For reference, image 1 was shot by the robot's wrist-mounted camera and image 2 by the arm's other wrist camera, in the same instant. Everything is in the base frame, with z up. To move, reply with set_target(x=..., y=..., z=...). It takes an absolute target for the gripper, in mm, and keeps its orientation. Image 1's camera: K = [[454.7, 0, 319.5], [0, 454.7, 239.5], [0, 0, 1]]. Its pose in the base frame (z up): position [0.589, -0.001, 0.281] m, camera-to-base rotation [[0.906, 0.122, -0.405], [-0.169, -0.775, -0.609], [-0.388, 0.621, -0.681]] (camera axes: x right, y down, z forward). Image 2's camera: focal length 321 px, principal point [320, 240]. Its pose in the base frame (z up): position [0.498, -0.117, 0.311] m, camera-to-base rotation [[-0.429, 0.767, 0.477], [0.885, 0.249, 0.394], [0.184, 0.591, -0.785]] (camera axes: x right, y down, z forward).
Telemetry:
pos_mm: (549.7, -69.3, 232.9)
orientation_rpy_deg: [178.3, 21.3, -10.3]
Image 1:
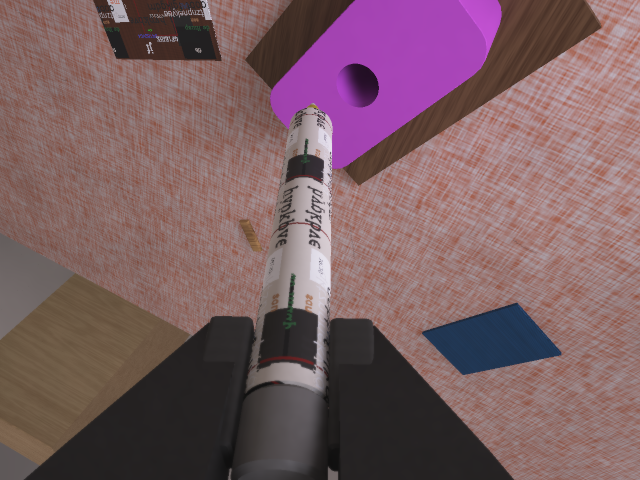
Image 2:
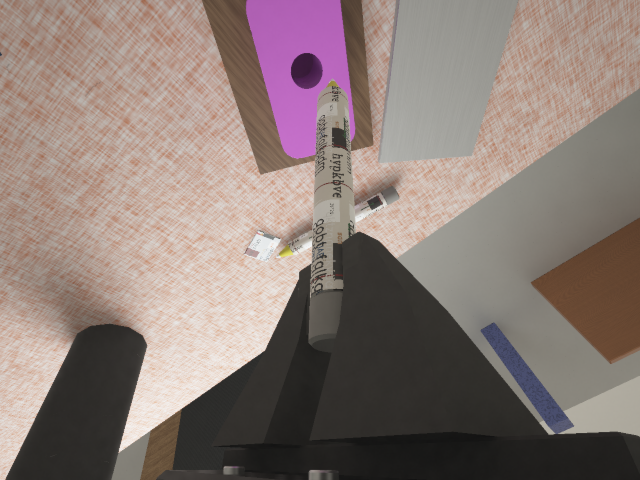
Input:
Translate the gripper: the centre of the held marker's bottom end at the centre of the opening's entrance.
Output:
set_target(x=554.4, y=-76.0, z=198.1)
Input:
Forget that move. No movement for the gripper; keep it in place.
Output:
set_target(x=549.7, y=-69.3, z=232.9)
